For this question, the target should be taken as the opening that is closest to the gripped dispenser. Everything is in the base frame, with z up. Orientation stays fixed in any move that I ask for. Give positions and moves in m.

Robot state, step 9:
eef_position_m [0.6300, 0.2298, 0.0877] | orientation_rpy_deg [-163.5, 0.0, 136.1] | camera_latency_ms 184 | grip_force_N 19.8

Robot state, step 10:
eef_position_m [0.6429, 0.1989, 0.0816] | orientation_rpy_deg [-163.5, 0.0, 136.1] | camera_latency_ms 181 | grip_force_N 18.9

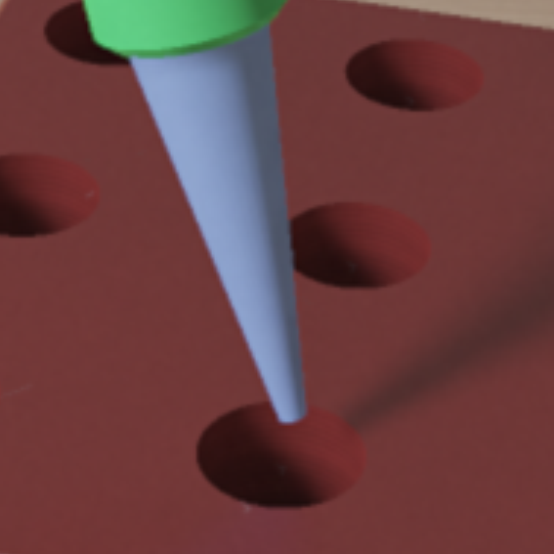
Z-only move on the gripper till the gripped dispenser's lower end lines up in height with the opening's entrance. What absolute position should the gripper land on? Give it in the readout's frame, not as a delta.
[0.6429, 0.1989, 0.0784]

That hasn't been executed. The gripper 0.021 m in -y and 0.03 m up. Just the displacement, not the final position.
[0.0000, -0.0210, 0.0300]

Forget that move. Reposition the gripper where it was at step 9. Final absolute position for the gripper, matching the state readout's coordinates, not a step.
[0.6300, 0.2298, 0.0877]
